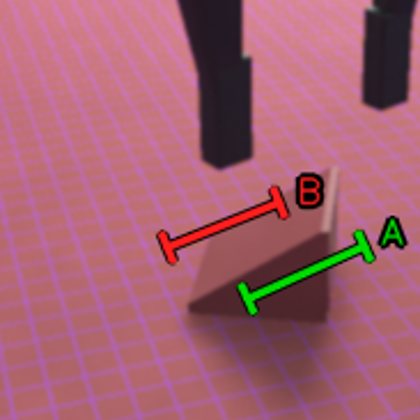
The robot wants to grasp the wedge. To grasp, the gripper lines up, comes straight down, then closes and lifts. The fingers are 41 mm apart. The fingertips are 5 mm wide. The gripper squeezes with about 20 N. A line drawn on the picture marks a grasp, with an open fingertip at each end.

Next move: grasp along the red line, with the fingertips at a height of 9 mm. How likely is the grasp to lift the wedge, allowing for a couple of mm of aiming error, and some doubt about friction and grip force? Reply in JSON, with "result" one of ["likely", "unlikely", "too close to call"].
{"result": "unlikely"}
